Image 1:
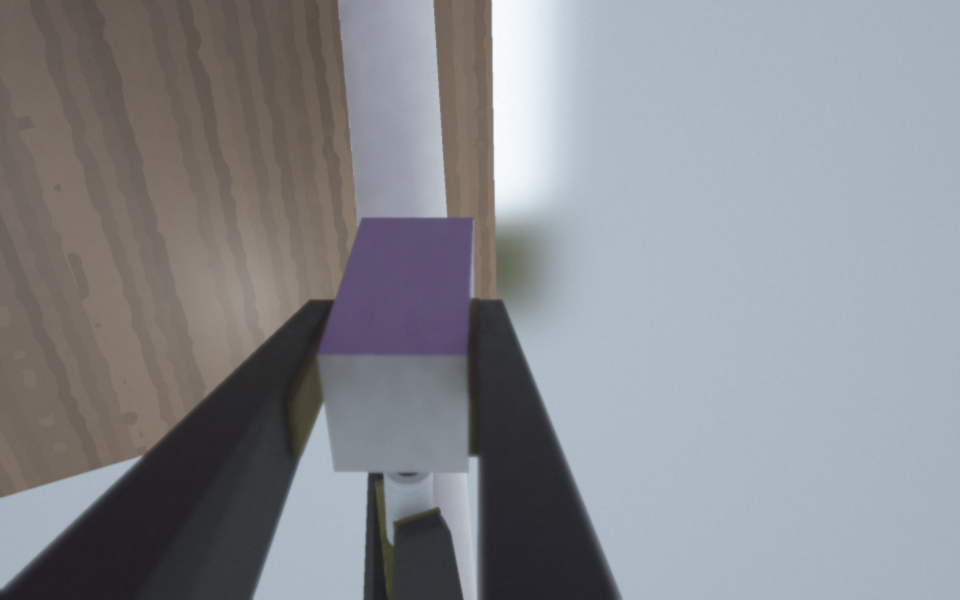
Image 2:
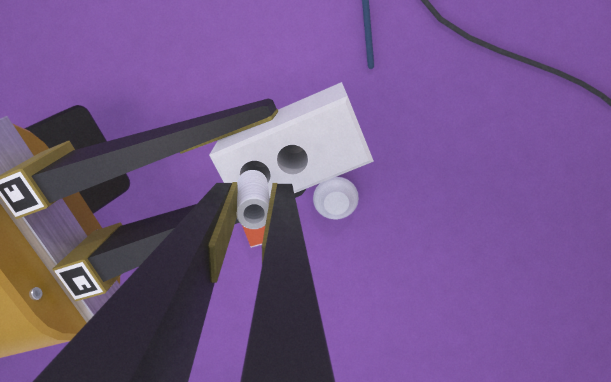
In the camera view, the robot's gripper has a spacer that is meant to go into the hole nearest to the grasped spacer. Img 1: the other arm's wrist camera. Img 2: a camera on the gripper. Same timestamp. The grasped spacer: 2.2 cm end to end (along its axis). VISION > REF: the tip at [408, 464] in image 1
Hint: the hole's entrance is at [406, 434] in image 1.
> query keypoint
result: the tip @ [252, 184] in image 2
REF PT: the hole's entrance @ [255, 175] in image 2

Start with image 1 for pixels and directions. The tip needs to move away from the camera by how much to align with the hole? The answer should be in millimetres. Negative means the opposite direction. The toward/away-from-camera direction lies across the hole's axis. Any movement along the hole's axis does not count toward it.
0.1
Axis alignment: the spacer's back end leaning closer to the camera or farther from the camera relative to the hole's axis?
Farther
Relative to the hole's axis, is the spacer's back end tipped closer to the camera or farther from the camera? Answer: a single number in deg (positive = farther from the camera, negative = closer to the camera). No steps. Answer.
6.6
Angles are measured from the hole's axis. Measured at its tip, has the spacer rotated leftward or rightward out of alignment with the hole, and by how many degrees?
Rightward, 1.9°
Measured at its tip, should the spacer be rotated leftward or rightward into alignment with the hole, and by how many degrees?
Leftward, 1.9°
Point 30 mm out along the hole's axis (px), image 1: [414, 545]
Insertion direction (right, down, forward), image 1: [0.00, -0.84, -0.54]
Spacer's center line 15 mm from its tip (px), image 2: [253, 203]
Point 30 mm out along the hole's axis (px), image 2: [244, 215]
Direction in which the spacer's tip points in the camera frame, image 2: [-0.12, -0.38, 0.92]
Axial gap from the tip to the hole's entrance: 7.2 mm
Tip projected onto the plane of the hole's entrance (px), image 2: [254, 175]
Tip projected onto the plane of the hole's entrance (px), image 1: [406, 435]
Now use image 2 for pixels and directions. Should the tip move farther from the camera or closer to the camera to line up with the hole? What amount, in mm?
0.2 mm closer
